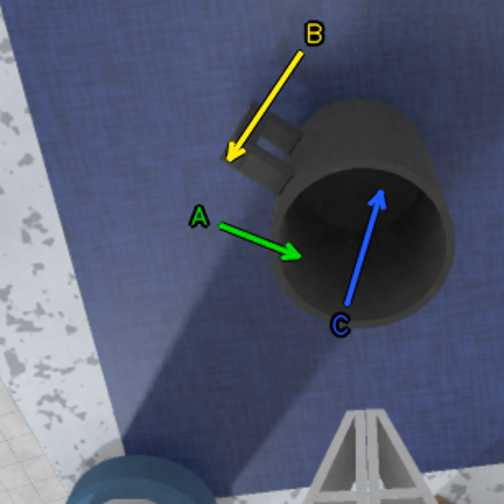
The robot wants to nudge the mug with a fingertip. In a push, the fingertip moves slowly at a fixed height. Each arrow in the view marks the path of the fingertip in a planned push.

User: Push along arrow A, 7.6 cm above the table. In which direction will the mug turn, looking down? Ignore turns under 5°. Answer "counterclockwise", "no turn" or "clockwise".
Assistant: counterclockwise

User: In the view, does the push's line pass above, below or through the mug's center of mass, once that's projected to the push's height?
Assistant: Below it

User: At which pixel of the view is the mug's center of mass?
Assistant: [349, 189]

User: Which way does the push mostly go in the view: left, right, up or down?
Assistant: right

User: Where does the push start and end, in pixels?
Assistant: From [221, 225] to [298, 256]
